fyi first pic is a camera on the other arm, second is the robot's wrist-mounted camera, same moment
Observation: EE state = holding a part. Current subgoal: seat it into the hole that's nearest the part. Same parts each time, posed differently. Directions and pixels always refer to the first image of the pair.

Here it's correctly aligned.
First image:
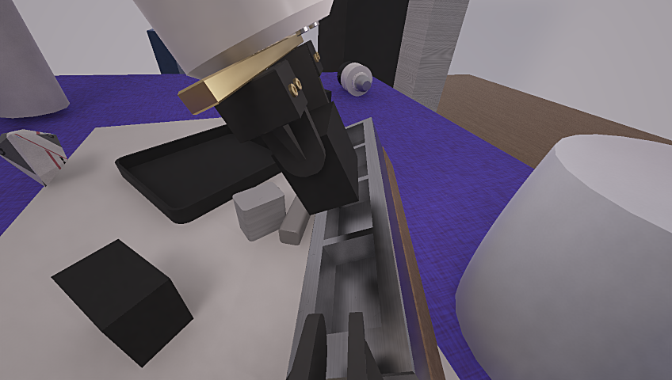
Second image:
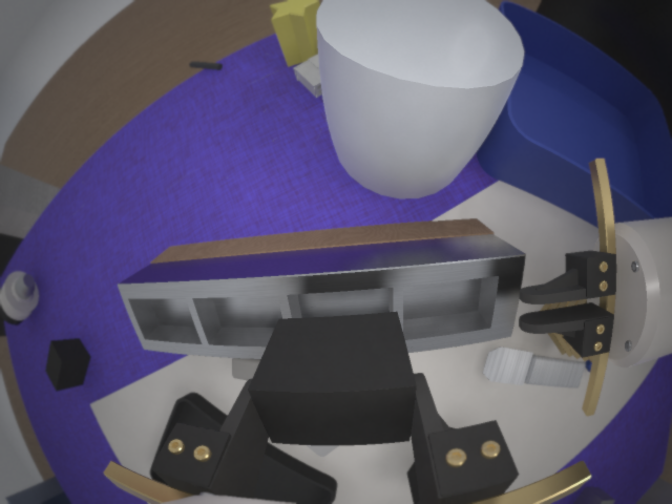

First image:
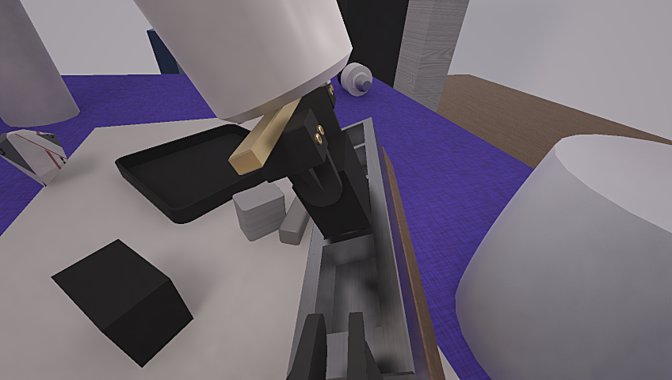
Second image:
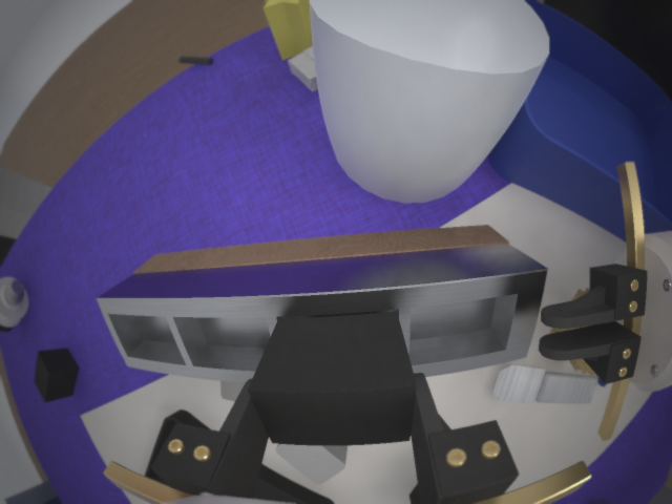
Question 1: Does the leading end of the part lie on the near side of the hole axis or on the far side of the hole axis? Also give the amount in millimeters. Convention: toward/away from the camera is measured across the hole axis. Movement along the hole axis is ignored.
0.0 mm
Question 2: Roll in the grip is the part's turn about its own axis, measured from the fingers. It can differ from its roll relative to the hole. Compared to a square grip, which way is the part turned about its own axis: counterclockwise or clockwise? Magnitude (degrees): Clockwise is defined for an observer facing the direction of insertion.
0°
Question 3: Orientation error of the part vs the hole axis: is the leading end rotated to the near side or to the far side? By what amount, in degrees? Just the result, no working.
0°
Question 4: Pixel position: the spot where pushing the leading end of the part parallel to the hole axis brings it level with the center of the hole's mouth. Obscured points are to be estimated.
(348, 206)

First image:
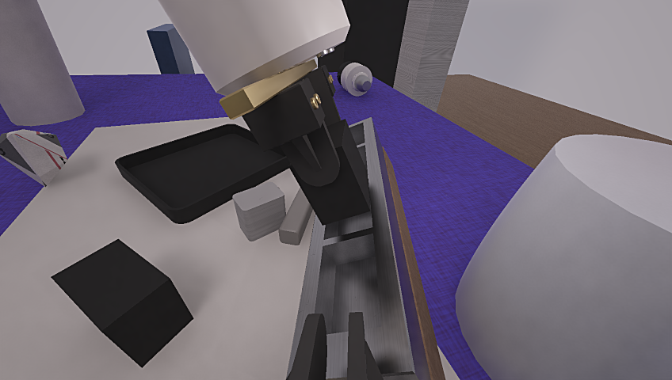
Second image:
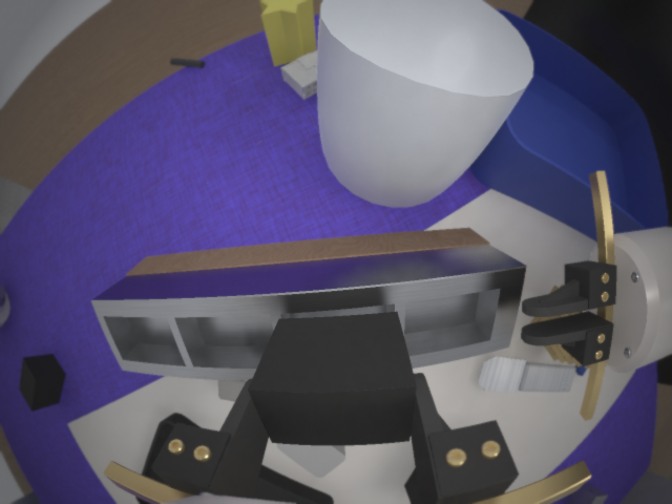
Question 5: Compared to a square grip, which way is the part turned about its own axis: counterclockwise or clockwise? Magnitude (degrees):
0°
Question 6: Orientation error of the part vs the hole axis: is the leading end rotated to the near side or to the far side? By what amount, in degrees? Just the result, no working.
5° to the near side
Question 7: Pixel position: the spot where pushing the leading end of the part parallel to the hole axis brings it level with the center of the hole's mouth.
(351, 205)
